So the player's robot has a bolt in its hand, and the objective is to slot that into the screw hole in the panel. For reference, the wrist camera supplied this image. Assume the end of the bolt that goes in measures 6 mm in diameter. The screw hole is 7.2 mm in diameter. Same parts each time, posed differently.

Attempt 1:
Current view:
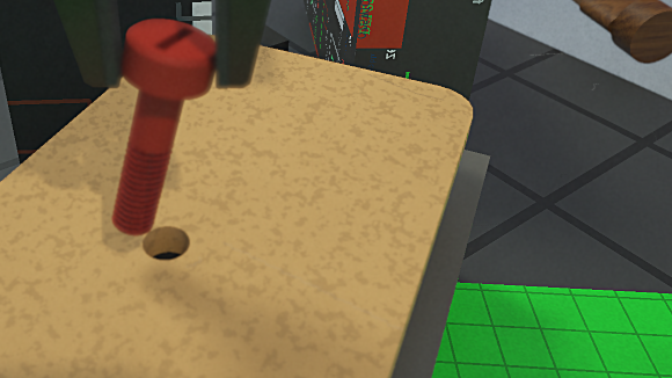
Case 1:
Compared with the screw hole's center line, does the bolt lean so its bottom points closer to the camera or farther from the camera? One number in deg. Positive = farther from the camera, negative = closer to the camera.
-1
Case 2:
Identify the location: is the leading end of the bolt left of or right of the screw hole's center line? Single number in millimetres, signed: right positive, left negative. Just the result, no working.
-5
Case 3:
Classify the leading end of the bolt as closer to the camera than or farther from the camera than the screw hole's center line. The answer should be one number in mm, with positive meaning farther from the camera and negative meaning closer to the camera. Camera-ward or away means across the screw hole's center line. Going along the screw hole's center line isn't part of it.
-3
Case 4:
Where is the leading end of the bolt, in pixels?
(132,222)

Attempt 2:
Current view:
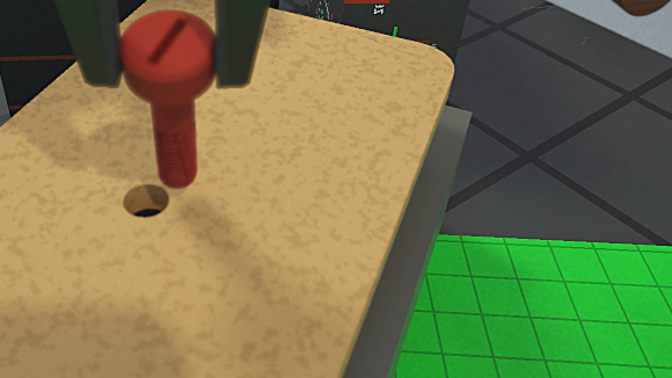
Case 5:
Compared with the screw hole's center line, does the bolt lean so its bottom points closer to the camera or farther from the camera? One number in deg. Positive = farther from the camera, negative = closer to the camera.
15
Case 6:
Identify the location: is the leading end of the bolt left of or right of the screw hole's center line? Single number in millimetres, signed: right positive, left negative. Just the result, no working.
5
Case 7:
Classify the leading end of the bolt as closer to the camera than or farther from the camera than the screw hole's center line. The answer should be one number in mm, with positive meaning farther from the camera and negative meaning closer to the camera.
0
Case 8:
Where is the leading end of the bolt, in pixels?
(177,172)

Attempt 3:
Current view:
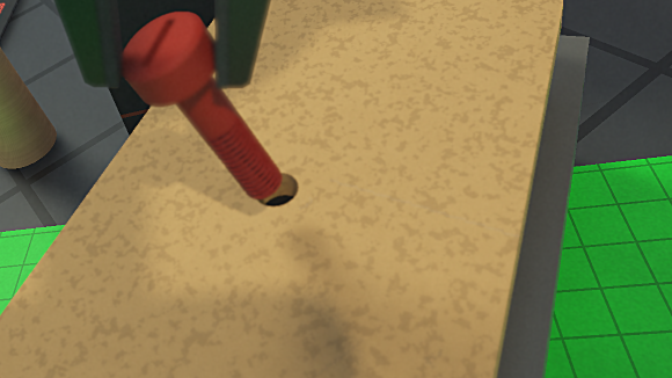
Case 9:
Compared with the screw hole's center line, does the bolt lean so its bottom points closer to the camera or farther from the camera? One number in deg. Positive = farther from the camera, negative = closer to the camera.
1
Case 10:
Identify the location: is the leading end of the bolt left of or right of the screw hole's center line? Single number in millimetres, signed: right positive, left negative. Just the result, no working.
-1
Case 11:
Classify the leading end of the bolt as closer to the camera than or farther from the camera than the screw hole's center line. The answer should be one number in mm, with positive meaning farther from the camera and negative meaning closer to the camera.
-6
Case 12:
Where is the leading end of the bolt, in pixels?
(264,183)

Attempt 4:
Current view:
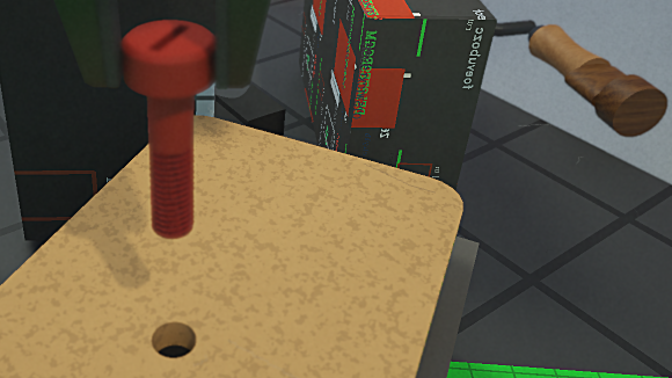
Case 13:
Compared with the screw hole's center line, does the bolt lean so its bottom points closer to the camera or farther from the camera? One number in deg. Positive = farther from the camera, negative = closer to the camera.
0
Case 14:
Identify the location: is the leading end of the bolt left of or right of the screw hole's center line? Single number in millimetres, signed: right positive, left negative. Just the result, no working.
0
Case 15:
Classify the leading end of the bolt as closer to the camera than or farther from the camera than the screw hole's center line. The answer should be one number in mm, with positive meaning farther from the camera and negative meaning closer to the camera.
0
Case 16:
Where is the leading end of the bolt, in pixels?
(172,226)

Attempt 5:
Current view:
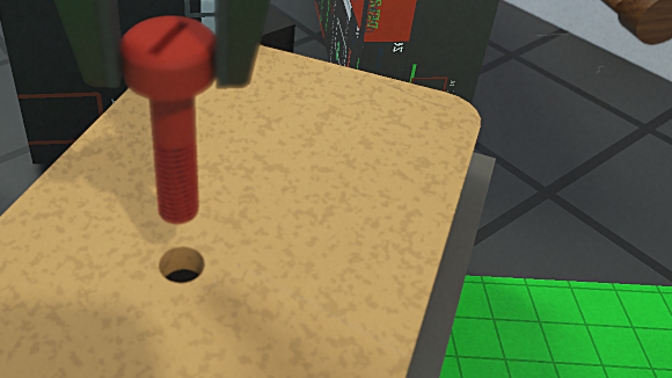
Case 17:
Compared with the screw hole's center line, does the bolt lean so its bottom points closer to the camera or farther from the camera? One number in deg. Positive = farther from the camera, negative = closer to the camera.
0
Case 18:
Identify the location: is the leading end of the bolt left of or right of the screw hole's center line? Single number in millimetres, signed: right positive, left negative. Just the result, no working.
0
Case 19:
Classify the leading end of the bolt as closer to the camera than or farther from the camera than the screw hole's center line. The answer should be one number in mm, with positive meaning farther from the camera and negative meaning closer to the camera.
0
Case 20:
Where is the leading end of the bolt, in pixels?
(178,210)

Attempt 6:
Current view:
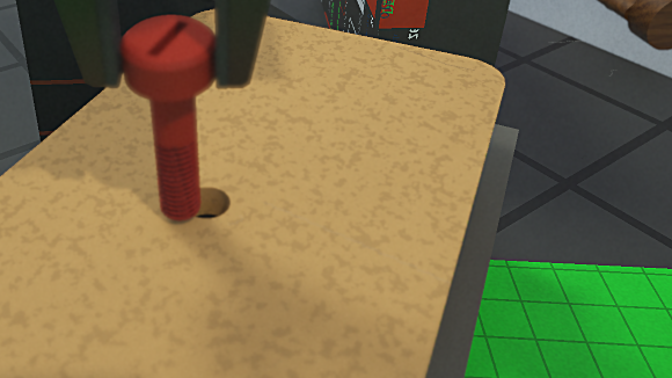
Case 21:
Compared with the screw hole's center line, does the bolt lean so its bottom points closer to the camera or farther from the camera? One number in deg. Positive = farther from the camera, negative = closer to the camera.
6
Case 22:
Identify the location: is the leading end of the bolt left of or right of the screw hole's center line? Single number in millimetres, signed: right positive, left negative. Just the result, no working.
-4
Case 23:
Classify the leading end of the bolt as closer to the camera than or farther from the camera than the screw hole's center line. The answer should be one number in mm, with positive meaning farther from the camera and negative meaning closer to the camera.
-3
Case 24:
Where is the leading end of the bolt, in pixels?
(180,206)

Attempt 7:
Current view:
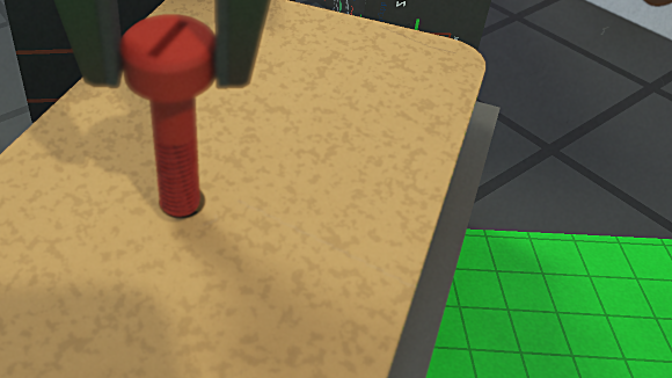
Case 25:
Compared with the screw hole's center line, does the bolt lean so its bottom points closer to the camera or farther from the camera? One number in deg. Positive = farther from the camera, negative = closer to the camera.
2
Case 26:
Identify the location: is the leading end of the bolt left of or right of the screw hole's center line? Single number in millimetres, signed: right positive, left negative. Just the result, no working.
0
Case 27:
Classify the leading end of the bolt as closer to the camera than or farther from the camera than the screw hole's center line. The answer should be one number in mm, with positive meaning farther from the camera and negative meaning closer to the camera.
-3
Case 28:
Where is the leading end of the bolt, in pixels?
(179,201)

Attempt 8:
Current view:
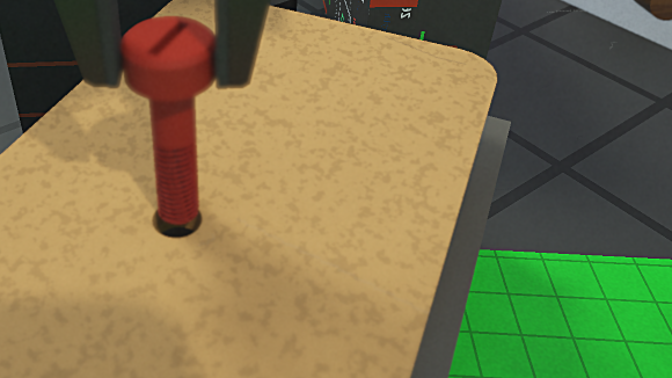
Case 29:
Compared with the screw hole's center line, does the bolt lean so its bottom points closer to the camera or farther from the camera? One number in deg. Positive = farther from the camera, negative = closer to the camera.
0
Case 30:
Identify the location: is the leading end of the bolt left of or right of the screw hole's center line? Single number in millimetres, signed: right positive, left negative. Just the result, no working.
0
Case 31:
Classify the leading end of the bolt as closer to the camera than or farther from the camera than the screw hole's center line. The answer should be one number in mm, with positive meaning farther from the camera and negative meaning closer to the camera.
2
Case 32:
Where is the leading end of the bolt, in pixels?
(178,210)
